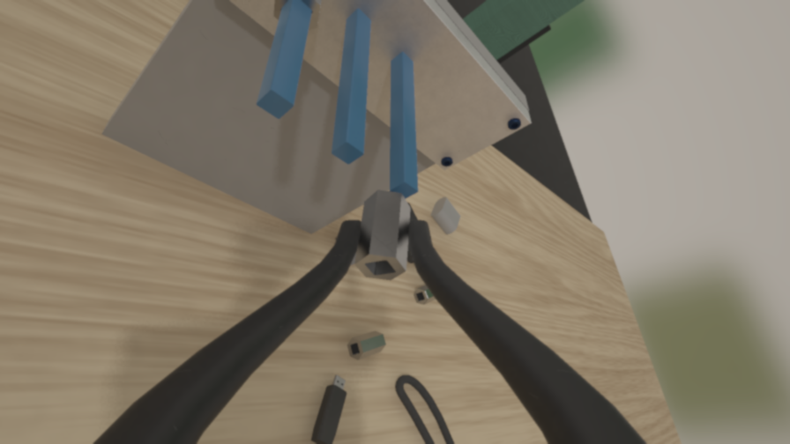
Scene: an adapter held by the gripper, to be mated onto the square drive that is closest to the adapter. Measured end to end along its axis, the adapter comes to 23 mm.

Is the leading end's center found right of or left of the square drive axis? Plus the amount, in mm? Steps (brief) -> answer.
Leading end at (387, 203), square drive at (403, 191)
Gap along the axis ≈ 1.5 mm
Pushed straight on, it lands at (387, 199)
Its miss has a component of 16.3 px left
Scale that way ≈ 3.31 px/mm
Offset = 16.3 / 3.31 = 4.9 mm
Answer: Left, 4.9 mm
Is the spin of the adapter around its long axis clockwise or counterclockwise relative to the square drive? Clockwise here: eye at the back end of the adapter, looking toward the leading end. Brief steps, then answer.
Across its leading end, its midline runs from (369, 207) to (406, 199)
Matched to the square drive, that would run from (373, 211) to (402, 195)
So it's rolled about 20° clockwise
Answer: Clockwise
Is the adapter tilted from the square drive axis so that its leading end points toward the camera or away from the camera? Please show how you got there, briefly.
Leading end at (387, 203)
20 mm back along its center line: (381, 259)
If it were straight, that would be at (386, 262)
The difference has a component of 2.5 px toward the camera
At about 1.68 px/mm, that's 2.5 / 1.68 = 1.5 mm
Its back end leans asin(1.5 / 20) = 4° that way, so its leading end points away from the camera
Answer: Away
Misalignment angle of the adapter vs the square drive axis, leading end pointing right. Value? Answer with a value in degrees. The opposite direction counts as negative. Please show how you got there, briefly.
Leading end at (387, 203)
20 mm back along its center line: (381, 259)
If it were straight, that would be at (386, 262)
The difference has a component of 5.4 px left
At about 3.61 px/mm, that's 5.4 / 3.61 = 1.5 mm
Its back end leans asin(1.5 / 20) = 4° that way, so its leading end points right
Answer: 4
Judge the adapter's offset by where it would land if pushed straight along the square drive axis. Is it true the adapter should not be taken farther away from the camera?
Yes
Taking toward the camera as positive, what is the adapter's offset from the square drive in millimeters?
-4.4 mm
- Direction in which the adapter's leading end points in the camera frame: [0.07, -0.79, 0.60]
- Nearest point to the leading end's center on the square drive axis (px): (403, 195)
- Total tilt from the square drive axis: 6 degrees
